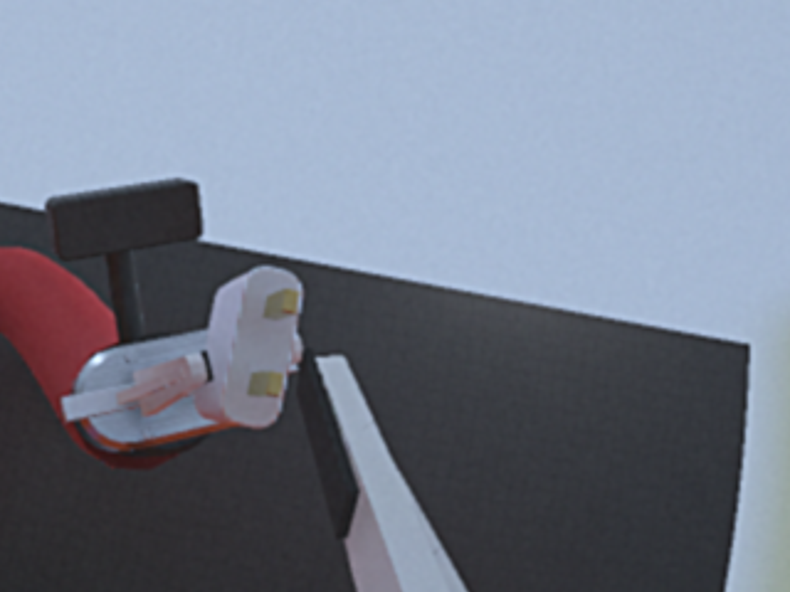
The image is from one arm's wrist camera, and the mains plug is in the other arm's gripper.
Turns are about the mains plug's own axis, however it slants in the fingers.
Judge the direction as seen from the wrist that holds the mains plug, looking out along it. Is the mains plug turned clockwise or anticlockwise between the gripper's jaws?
Anticlockwise

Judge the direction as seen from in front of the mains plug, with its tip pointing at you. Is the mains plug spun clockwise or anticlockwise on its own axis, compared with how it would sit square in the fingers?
Clockwise

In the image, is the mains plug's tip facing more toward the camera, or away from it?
Toward

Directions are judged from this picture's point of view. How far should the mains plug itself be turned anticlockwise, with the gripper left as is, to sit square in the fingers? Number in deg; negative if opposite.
25

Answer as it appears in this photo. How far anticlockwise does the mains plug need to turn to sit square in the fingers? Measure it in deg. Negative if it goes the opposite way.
25
